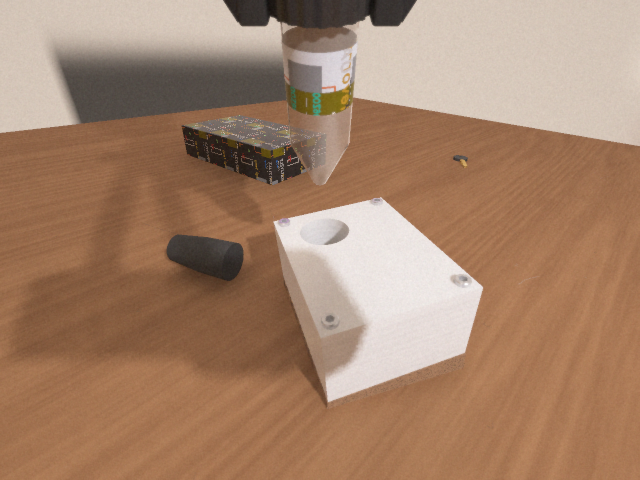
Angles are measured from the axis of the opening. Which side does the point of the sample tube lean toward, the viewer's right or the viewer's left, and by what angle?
The viewer's left, 3.6°
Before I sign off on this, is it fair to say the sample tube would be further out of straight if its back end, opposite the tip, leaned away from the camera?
No
